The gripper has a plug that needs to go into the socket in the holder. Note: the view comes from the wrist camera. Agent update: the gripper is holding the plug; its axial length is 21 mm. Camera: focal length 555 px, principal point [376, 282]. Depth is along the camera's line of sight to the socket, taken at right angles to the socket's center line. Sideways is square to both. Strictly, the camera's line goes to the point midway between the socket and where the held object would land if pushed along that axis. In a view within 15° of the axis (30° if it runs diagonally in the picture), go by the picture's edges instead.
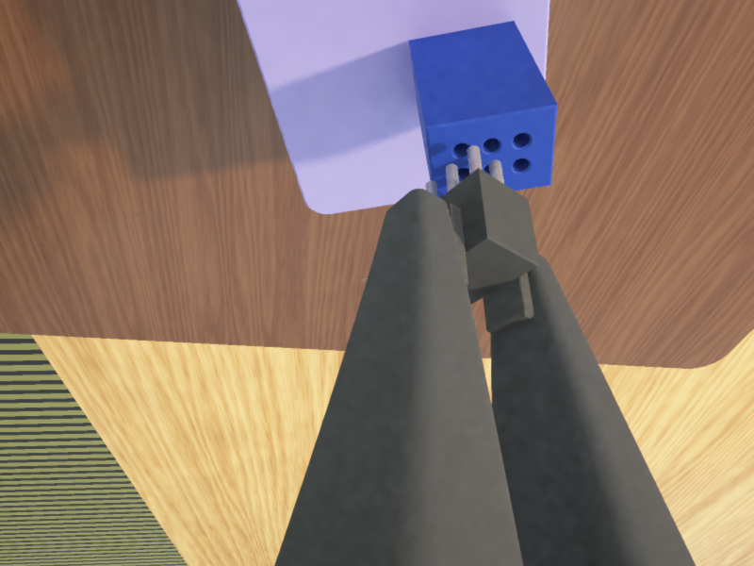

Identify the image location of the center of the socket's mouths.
[491, 158]

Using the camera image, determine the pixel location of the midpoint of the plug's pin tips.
[462, 174]

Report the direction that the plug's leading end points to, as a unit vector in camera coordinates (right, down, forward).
[0.01, -0.83, 0.55]

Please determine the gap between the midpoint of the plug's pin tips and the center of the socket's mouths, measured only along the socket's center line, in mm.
3

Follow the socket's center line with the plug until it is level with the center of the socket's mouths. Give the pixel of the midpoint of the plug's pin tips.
[460, 165]

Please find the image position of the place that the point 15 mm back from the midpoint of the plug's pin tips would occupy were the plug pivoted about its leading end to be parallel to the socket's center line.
[476, 233]

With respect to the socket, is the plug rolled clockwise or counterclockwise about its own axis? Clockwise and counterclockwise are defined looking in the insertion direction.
counterclockwise

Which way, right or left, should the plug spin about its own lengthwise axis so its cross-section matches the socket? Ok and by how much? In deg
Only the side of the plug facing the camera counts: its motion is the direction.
43.1 deg right

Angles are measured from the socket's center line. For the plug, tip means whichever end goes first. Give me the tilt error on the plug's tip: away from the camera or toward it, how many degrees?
Toward the camera, 8.0°

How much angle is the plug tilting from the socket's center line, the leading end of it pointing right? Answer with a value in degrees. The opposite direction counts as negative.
6.0

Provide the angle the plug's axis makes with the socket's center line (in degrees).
10.0
